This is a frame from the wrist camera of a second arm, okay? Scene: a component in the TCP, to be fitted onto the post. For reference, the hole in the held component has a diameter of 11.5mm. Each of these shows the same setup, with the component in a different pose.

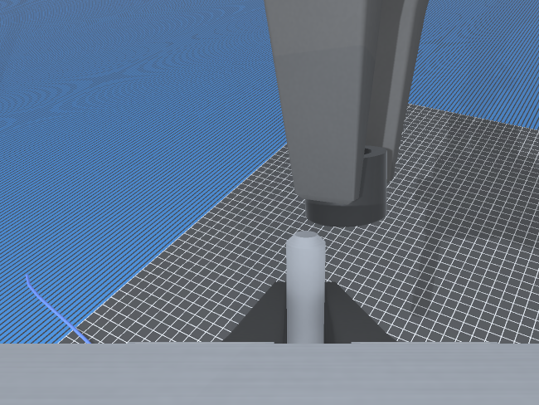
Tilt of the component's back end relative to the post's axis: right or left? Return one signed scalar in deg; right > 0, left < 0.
-3
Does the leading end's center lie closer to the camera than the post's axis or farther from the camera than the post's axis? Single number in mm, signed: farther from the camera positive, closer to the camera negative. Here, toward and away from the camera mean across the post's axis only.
+8.3
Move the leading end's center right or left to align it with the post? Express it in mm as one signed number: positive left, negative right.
+8.3
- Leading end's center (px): [345, 214]

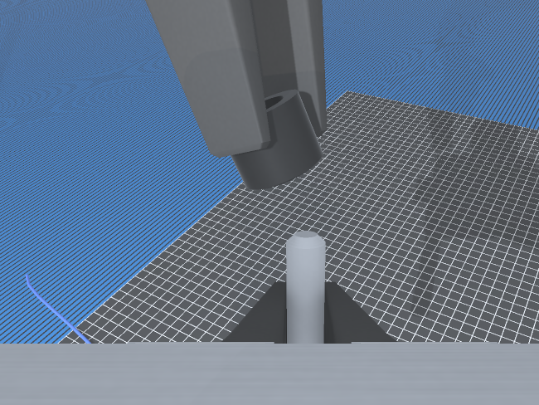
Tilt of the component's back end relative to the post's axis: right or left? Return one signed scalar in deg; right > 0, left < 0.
-23
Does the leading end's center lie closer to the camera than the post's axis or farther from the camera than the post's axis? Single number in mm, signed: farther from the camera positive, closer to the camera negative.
+6.7
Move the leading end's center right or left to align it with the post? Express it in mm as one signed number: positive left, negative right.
-4.4
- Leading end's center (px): [284, 169]

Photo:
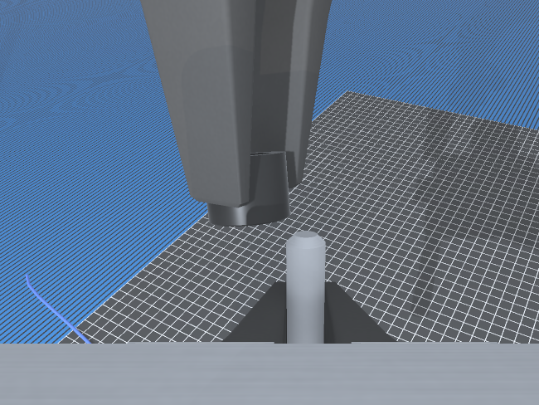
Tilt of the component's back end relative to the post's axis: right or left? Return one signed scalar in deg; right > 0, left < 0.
-4
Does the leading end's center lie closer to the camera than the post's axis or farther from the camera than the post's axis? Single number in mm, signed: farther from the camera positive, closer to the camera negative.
+7.4
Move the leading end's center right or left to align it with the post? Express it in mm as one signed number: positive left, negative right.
-11.6
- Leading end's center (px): [250, 218]

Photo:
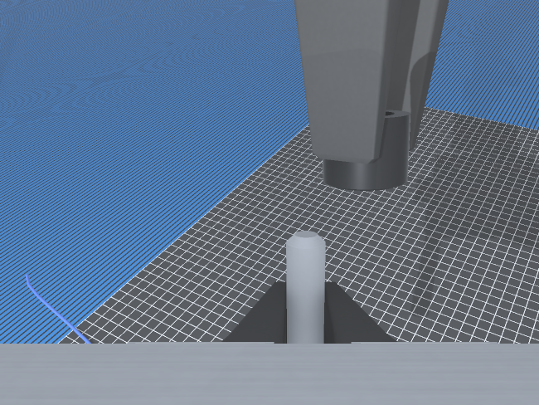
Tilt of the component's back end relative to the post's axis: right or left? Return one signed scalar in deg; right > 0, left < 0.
-2
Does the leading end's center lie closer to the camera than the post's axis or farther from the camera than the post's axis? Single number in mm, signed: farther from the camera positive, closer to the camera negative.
+7.3
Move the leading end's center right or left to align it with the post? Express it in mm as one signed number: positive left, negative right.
+11.8
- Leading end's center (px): [364, 180]

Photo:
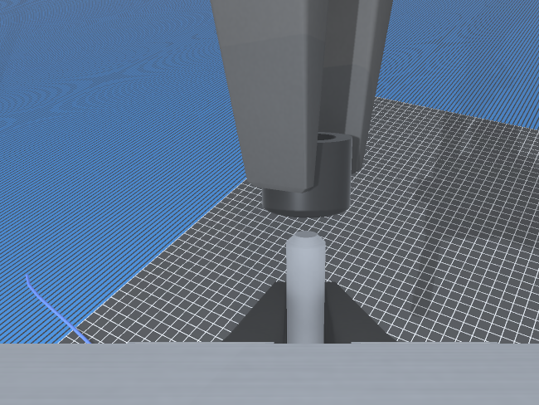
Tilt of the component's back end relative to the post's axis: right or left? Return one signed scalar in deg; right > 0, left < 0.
0
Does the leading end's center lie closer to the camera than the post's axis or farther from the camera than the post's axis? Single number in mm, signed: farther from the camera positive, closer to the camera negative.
0.0
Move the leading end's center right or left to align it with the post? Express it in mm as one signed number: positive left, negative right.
0.0
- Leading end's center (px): [306, 206]

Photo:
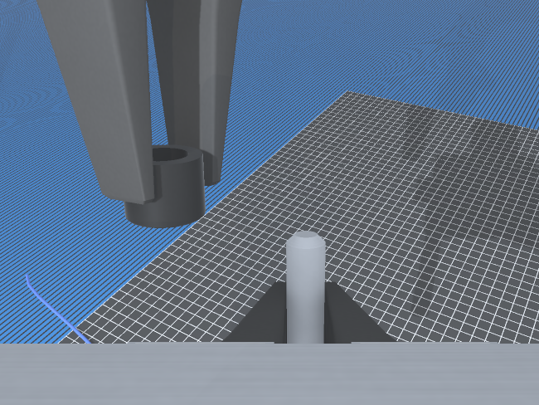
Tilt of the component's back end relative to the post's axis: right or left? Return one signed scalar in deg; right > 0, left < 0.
+1
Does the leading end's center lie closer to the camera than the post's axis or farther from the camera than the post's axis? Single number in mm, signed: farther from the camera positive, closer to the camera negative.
+16.0
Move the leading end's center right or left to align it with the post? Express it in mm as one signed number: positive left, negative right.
-29.4
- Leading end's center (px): [166, 213]

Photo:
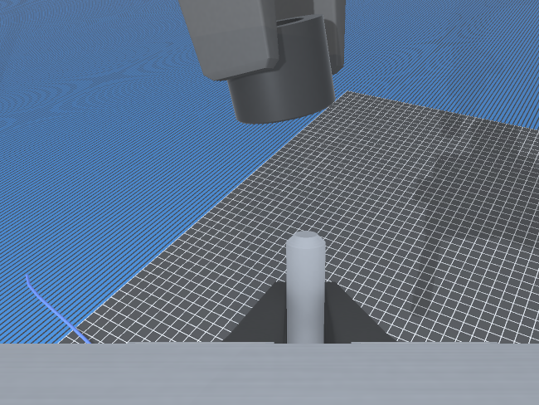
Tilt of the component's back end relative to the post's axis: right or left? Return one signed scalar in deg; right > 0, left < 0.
-11
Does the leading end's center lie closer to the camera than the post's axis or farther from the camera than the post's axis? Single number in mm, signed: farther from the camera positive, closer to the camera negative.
-7.4
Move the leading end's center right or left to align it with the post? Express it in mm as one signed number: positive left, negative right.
-3.8
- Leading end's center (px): [285, 109]

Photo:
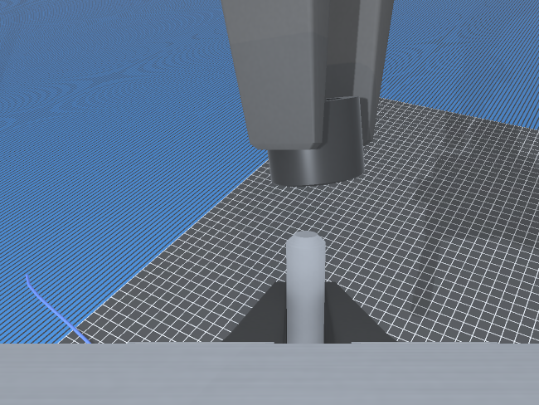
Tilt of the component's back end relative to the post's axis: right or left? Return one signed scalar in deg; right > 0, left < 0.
-6
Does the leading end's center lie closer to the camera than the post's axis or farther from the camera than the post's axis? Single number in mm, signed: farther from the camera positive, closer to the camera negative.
-4.5
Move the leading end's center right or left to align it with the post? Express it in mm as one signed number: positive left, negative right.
+2.2
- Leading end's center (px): [317, 176]
